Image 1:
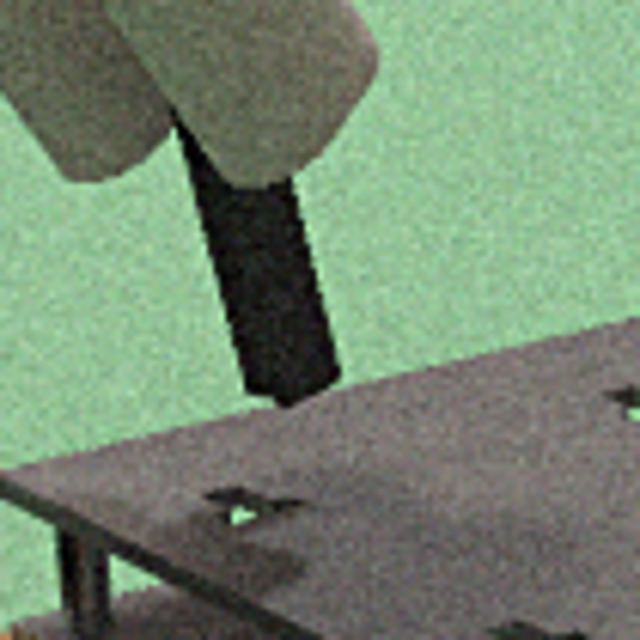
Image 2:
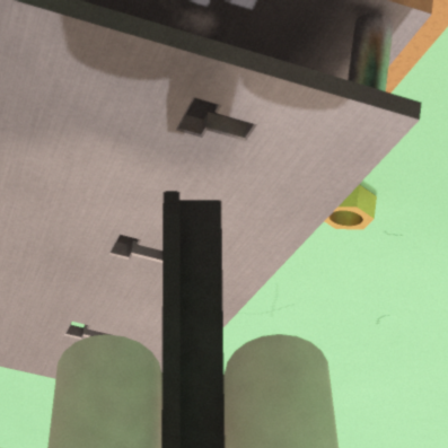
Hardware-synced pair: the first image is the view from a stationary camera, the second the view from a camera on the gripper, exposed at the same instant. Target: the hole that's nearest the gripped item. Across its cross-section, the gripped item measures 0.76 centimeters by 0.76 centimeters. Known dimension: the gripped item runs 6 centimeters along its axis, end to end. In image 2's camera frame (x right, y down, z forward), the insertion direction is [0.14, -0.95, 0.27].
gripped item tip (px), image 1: (288, 394)
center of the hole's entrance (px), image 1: (244, 500)
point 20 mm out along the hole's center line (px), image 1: (225, 292)
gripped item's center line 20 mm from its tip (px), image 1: (233, 185)
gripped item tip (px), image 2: (192, 204)
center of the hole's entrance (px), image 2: (218, 123)
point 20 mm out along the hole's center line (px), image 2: (195, 265)
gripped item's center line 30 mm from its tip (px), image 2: (193, 417)
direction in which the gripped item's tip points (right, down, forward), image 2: [-0.01, -0.94, 0.34]
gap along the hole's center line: 9 mm
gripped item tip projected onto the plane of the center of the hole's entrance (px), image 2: (202, 140)
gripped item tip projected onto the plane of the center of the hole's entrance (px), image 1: (296, 490)

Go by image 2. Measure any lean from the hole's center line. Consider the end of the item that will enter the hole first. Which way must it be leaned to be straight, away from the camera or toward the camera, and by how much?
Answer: Toward the camera, 5.4°

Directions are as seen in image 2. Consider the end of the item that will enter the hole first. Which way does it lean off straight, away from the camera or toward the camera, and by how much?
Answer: Away from the camera, 5.4°

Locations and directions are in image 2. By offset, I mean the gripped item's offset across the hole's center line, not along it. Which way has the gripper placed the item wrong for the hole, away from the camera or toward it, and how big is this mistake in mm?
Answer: Away from the camera, 5 mm.

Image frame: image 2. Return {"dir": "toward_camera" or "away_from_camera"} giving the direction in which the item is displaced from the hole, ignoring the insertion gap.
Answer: {"dir": "away_from_camera"}

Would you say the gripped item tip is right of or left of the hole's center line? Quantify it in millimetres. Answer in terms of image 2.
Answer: left, 2 mm

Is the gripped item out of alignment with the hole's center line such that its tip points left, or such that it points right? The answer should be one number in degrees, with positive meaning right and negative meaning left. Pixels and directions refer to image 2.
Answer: -8.4

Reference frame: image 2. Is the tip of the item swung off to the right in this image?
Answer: No.

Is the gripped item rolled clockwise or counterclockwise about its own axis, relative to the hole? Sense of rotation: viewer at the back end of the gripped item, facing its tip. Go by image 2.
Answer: counterclockwise

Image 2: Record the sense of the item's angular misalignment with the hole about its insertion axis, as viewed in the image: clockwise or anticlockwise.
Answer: anticlockwise

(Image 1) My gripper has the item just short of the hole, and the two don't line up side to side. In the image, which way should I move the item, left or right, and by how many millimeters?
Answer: Left, 5 mm

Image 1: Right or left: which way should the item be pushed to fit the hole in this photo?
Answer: It should be pushed to the left.

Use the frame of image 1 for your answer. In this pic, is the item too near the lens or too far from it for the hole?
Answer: Too far

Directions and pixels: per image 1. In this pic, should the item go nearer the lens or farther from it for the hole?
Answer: Nearer
